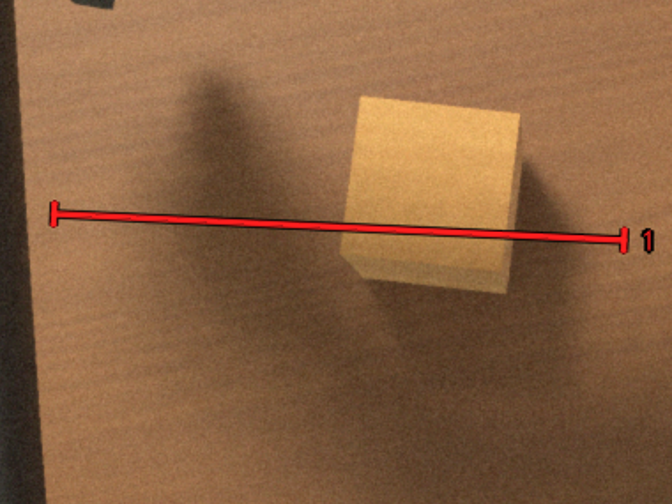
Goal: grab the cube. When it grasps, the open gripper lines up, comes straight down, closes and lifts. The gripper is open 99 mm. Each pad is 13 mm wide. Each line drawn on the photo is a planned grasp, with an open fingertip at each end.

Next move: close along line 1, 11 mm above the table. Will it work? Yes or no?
Yes
